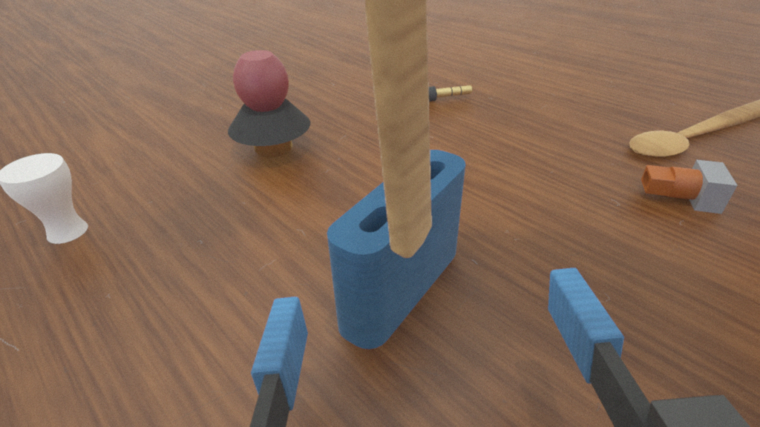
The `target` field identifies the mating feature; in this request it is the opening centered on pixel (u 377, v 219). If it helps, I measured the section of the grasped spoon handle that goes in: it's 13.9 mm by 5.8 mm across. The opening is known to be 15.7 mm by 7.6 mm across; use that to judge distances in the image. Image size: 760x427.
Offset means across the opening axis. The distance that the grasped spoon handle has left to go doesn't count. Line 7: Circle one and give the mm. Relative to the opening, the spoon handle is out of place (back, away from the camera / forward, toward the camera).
Forward, toward the camera, 37.1 mm
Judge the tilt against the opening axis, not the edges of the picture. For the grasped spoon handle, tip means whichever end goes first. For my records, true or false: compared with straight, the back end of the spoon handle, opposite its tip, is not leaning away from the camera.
True
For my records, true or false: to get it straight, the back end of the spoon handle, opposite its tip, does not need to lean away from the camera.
False
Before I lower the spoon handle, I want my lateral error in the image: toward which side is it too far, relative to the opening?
The right.
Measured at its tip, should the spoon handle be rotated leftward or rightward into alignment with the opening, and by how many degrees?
Leftward, 4°
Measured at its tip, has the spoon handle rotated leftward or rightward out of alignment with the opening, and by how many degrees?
Rightward, 4°
